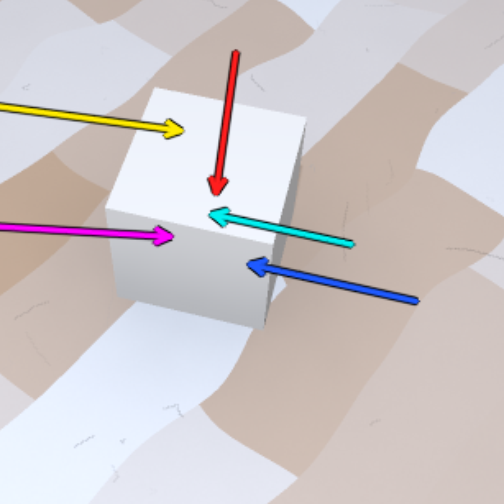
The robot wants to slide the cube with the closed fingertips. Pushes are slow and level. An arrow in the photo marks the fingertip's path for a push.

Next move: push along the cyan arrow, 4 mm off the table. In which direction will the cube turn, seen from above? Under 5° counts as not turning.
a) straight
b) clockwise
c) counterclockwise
c
